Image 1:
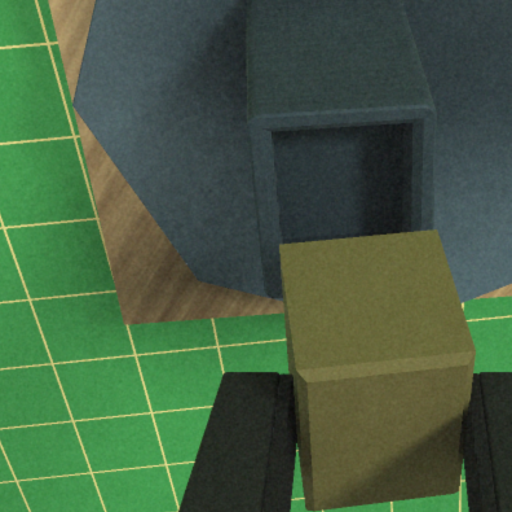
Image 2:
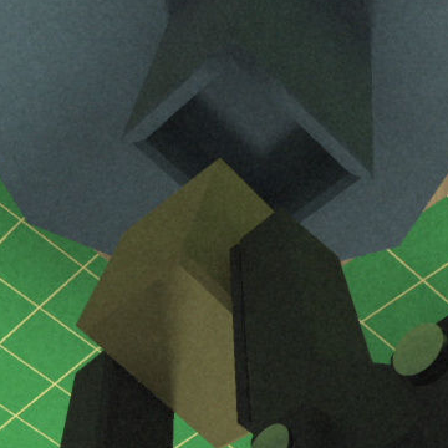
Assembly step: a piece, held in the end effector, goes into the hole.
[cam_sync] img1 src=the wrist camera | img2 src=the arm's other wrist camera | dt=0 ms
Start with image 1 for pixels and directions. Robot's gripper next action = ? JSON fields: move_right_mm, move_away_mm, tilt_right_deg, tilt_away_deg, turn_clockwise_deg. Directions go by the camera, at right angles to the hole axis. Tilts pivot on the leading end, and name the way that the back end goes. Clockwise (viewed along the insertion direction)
{"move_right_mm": 0.2, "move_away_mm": 1.1, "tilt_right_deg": -3, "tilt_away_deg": -5, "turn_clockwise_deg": -1}
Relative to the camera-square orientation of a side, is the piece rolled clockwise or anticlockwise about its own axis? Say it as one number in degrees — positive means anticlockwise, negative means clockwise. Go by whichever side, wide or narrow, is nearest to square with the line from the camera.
-8
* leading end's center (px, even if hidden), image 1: [357, 307]
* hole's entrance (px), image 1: [345, 209]
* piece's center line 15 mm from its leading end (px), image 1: [376, 394]
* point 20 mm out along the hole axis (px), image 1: [357, 294]
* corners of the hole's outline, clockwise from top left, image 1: [271, 136], [414, 127], [411, 274], [284, 283]
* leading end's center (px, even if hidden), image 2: [236, 254]
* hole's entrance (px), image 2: [245, 160]
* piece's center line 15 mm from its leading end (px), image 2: [212, 324]
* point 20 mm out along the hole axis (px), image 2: [231, 234]
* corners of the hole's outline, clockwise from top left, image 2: [143, 143], [232, 64], [349, 177], [257, 244]
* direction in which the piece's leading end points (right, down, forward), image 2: [0.24, -0.56, 0.79]
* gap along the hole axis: 24.0 mm
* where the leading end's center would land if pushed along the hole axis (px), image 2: [252, 163]
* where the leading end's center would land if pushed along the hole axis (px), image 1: [343, 203]
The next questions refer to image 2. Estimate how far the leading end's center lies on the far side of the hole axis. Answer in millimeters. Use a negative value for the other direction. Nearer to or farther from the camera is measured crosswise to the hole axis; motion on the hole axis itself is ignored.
0.4
